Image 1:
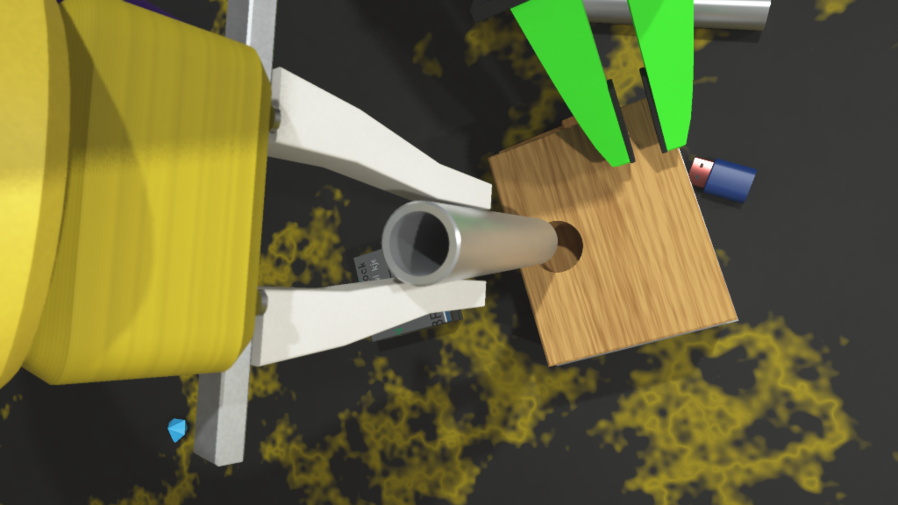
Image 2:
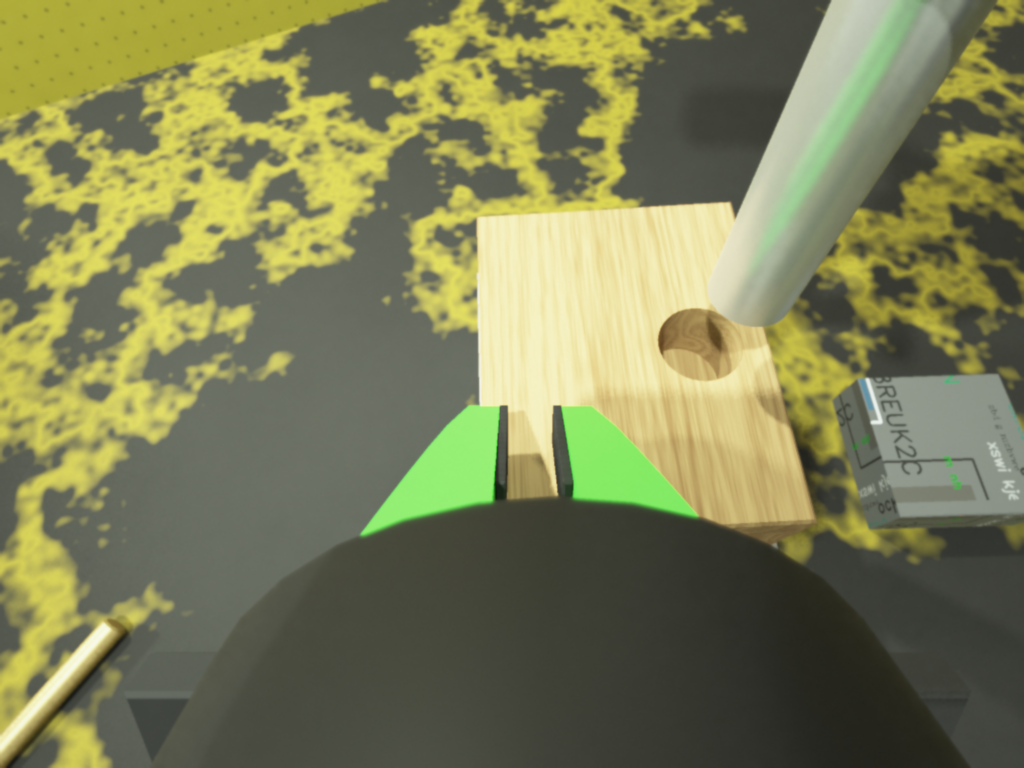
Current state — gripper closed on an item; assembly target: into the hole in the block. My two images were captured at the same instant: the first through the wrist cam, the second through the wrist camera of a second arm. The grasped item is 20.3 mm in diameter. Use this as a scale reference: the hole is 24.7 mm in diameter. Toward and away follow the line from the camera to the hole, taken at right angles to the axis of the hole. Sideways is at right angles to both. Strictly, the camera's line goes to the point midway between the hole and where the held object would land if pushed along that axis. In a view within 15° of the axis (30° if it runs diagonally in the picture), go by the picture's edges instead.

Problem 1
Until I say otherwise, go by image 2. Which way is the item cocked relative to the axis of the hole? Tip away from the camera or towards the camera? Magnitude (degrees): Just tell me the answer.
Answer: Towards, 5°

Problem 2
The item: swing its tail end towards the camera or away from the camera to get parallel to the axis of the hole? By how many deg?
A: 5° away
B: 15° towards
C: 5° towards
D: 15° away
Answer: C

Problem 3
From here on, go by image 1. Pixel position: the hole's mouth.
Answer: (556, 246)

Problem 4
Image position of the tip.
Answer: (534, 241)

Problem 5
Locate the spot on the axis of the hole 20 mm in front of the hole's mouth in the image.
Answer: (548, 243)

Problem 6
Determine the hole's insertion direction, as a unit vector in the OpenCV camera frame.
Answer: [0.34, 0.06, 0.94]

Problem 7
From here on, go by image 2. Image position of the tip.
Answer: (748, 293)

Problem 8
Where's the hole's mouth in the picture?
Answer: (700, 343)

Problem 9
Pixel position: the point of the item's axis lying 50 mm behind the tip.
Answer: (851, 107)

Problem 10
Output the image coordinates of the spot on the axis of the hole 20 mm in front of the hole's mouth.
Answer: (720, 305)

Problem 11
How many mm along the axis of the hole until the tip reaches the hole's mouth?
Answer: 27.4 mm

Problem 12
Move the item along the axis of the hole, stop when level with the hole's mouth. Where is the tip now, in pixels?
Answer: (717, 347)

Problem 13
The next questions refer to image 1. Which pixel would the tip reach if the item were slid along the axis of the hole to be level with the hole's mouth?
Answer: (546, 246)

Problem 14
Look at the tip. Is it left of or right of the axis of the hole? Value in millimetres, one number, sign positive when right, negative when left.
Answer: -4.9

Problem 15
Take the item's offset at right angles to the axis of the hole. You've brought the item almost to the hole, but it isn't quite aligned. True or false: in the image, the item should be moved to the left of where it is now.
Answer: False
